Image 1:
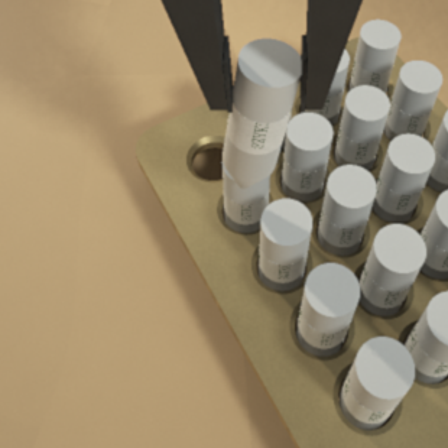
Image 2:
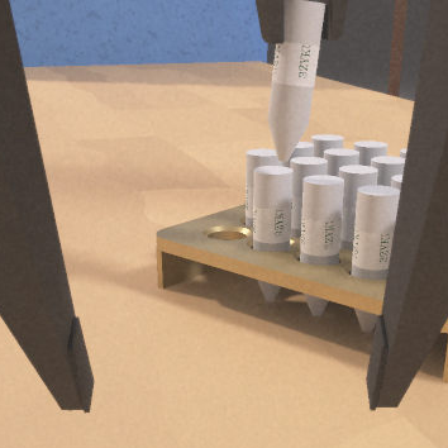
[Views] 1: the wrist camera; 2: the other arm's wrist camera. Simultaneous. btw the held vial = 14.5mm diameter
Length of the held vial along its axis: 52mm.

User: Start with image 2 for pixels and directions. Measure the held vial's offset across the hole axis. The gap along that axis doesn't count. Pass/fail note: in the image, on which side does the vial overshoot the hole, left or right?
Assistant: Right
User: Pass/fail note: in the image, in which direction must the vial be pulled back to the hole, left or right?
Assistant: Left
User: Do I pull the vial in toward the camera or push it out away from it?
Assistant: Push it out away from the camera, 24.5 mm.
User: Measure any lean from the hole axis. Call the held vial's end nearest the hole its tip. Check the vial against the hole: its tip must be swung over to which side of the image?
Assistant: Right
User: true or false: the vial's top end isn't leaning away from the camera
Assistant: false
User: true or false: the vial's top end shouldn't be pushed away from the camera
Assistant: true
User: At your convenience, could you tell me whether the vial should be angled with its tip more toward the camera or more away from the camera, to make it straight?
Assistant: Away
